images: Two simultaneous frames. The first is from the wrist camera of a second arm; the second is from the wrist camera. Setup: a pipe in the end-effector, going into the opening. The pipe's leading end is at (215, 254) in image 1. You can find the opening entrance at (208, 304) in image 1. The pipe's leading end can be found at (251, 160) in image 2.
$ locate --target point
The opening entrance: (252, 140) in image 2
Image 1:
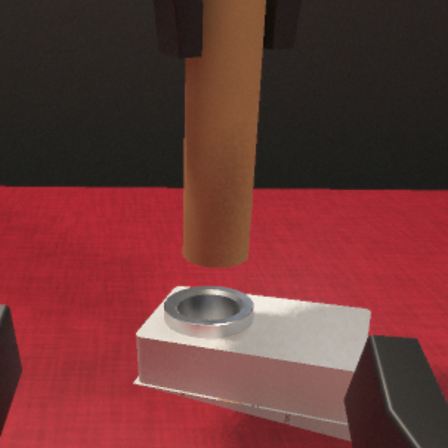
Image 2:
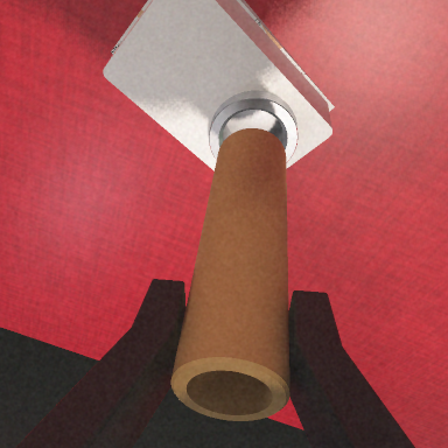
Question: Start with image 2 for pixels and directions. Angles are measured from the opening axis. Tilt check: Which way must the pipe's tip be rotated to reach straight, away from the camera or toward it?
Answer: The tip must be rotated 3° toward the camera.
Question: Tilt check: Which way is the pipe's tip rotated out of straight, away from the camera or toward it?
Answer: The tip is rotated 3° away from the camera.
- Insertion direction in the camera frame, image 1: [0.06, 0.91, 0.42]
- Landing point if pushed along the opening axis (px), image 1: (215, 310)
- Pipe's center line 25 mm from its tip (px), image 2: (248, 190)
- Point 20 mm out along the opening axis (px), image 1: (208, 268)
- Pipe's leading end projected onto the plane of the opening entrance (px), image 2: (253, 126)
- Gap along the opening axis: 3.0 cm
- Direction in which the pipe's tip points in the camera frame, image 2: [0.14, -0.70, 0.70]
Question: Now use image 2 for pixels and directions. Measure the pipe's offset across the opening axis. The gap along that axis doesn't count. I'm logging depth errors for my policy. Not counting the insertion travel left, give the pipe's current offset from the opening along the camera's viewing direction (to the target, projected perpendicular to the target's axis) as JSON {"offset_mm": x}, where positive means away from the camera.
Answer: {"offset_mm": -8}
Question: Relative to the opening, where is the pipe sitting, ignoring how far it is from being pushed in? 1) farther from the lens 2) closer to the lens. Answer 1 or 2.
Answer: 2
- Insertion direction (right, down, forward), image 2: [0.13, -0.73, 0.67]
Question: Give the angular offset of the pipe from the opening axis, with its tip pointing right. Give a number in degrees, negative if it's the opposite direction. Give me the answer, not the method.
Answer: +1
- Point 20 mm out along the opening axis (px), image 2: (251, 162)
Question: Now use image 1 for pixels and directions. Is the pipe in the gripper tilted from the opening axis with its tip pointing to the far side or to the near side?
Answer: Far side
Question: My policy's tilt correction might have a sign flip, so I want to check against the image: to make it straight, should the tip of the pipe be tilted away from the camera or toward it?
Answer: The tip should be tilted toward the camera.
